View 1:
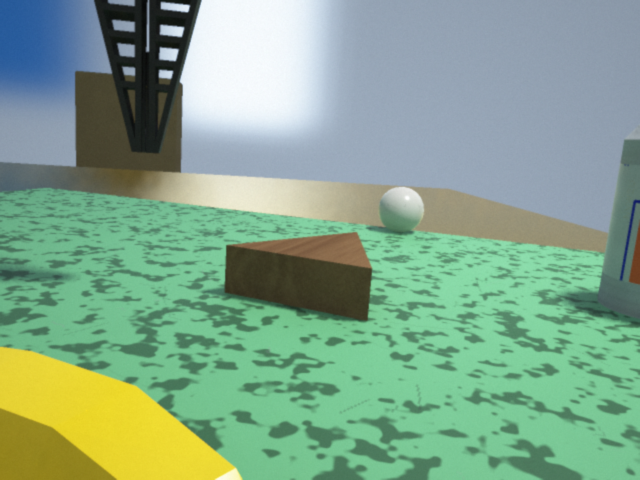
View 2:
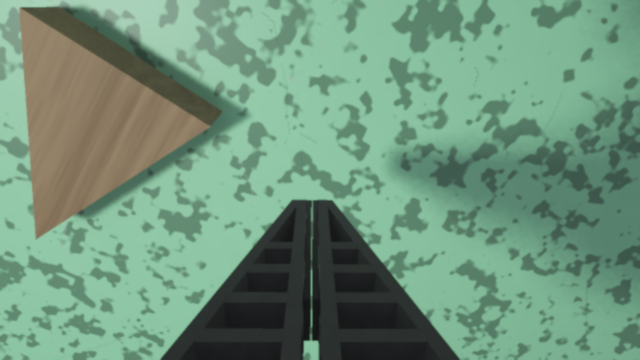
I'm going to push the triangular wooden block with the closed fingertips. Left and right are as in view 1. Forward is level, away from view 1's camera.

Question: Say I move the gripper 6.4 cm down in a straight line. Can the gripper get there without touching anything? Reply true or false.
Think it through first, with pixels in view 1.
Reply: Path of the gripper's tip: [146, 152] to [144, 293]
Height above the table: 5.9 cm to -0.6 cm
After 6.0 cm, a finger hits the table at [145, 280].
Answer: false
